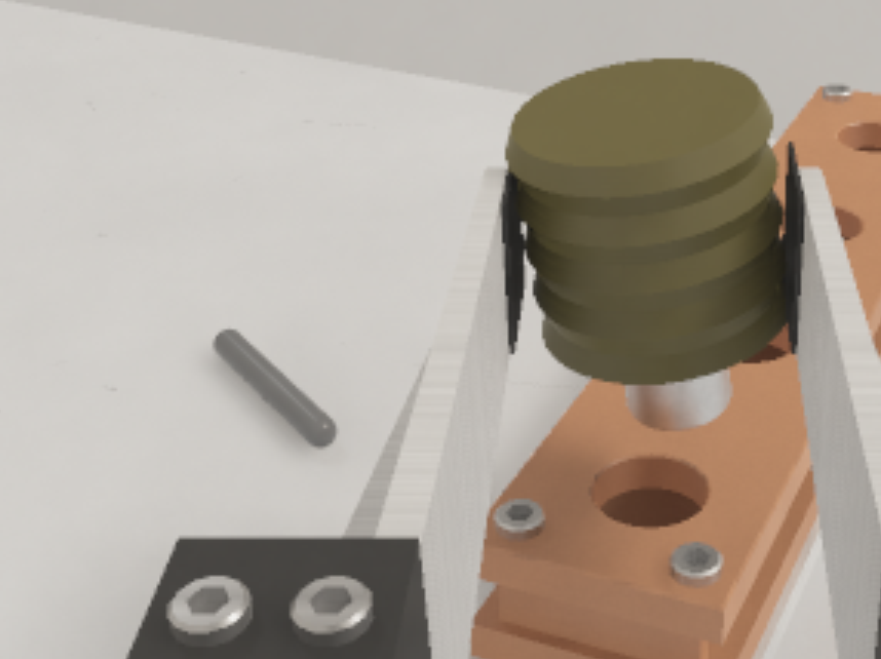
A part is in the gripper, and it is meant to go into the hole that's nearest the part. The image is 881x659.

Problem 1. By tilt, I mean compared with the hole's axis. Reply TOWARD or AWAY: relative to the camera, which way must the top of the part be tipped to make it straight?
AWAY

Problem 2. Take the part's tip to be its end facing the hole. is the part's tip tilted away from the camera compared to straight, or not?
yes

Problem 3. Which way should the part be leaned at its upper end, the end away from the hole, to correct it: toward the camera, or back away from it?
Back away from it

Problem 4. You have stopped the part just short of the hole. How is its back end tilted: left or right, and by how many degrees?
Left, 8°

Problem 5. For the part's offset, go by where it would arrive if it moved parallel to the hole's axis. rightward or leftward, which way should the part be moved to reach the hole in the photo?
leftward

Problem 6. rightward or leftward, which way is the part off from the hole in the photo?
rightward

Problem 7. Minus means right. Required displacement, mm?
3.8 mm
